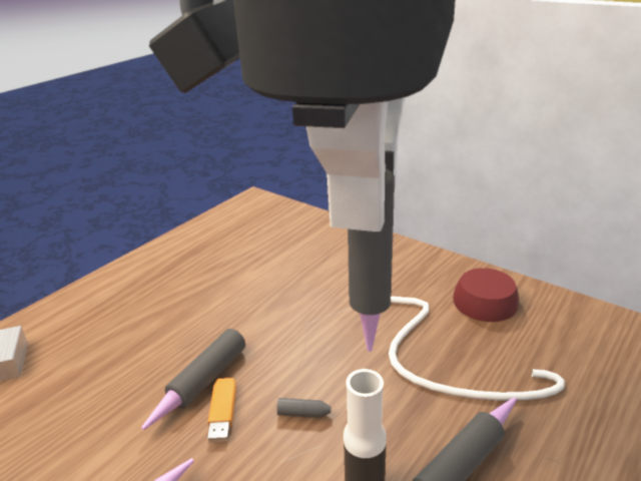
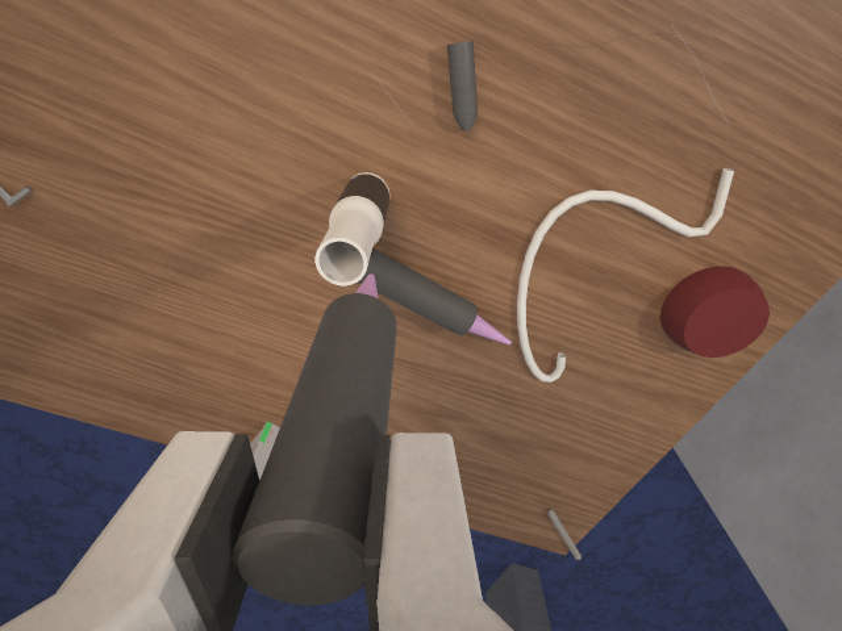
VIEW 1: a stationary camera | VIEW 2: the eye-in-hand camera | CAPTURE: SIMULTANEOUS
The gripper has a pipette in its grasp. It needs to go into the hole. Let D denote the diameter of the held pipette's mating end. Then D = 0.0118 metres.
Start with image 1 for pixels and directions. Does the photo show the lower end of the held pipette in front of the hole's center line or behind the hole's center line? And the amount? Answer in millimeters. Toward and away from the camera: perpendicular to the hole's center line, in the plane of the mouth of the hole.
11.0 mm behind

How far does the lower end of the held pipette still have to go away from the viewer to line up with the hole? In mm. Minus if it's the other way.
-11.0

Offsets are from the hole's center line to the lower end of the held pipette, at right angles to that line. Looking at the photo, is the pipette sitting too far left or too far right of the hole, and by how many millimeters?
Too far right, 2.4 mm

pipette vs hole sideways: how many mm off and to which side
2.4 mm, right
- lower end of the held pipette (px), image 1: (369, 349)
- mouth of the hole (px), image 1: (364, 382)
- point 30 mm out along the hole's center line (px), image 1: (364, 335)
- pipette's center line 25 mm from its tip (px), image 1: (369, 310)
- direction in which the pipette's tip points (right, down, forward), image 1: [0.04, 0.85, 0.52]
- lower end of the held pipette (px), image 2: (371, 277)
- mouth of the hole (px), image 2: (341, 262)
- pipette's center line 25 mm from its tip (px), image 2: (361, 316)
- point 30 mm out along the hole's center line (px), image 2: (324, 304)
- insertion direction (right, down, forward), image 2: [0.01, -0.50, 0.86]
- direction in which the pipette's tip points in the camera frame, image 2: [0.01, -0.50, 0.86]
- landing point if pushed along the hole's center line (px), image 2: (374, 263)
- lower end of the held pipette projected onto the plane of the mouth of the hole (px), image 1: (369, 366)

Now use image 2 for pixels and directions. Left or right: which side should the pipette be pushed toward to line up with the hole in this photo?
left

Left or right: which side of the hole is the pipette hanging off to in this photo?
right
